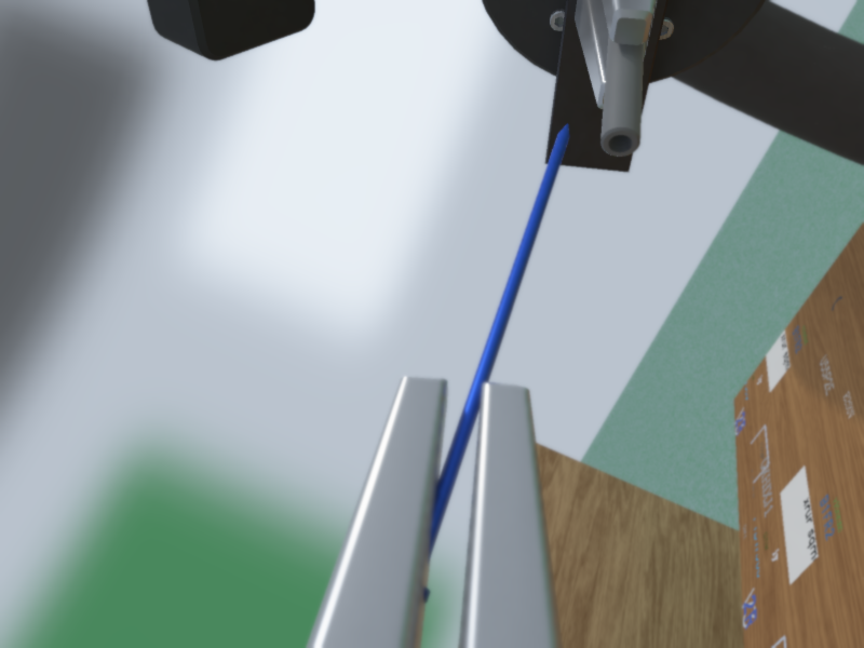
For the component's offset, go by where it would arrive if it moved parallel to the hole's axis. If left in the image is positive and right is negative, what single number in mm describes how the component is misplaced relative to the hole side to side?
+9 mm

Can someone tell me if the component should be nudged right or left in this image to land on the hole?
It should be nudged right.

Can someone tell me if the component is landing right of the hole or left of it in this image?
It's landing left of it.

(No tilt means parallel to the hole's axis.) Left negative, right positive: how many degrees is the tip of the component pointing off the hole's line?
8°

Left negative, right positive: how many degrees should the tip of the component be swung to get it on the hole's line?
-8°

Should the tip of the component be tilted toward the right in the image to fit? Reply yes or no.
no

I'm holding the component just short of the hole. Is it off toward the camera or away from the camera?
It's off toward the camera.

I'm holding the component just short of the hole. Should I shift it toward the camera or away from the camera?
I should shift it away from the camera.

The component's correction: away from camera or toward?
Away from the camera.

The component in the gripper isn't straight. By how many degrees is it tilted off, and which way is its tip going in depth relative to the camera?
2°, tip away from the camera
